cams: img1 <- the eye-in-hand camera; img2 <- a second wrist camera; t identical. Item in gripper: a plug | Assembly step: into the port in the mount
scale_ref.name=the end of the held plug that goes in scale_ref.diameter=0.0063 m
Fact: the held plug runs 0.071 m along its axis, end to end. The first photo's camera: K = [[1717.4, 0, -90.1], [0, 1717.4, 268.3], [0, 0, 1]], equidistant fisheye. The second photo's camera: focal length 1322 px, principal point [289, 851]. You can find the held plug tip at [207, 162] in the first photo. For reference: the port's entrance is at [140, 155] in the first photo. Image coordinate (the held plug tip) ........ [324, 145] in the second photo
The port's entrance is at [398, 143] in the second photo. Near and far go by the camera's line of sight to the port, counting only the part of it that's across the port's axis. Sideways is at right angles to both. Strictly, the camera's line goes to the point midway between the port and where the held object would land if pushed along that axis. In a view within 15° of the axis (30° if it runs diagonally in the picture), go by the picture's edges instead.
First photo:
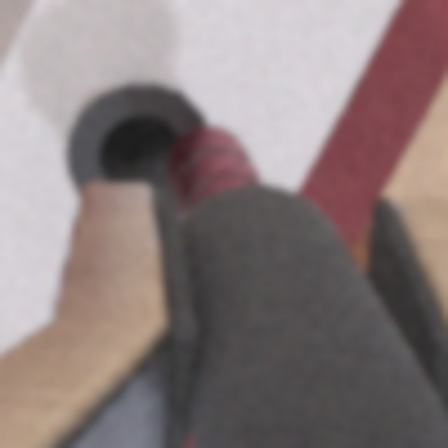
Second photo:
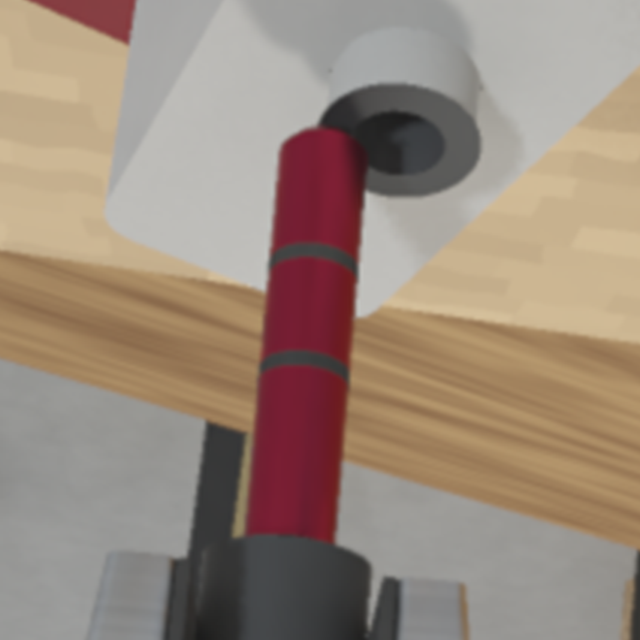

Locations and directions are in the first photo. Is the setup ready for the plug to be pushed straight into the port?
No. Swing the plug's back end 4° further from the camera, pivoting on its leading end. Move the plug 4.6 mm to the left and 2.2 mm nearer to the camera. Then push it straight in.
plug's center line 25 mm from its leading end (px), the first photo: [244, 253]
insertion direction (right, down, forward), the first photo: [0.04, -0.35, 0.94]
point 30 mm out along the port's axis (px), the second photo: [349, 549]
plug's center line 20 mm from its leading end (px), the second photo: [300, 421]
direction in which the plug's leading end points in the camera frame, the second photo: [0.09, -0.99, 0.09]
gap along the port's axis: 0.9 mm
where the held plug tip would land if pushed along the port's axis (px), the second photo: [326, 132]
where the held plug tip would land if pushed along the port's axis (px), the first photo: [205, 159]
